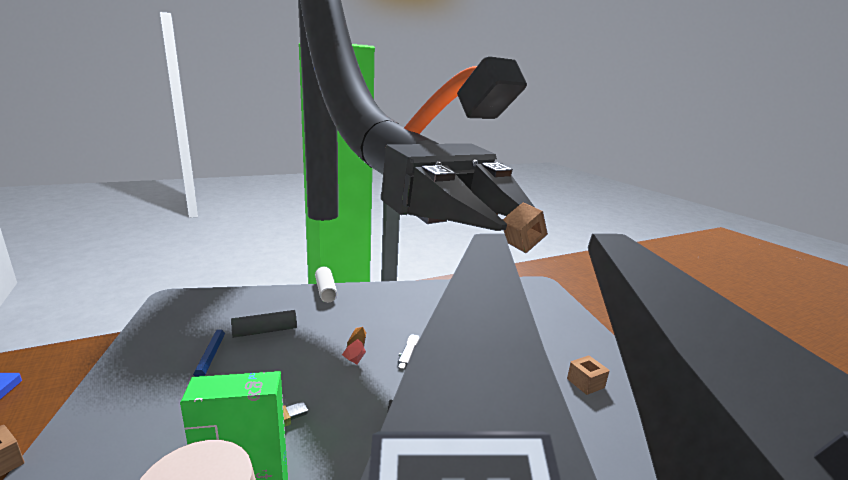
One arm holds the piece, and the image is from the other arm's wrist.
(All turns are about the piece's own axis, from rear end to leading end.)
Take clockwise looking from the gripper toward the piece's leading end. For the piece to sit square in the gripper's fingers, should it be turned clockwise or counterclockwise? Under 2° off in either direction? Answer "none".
counterclockwise
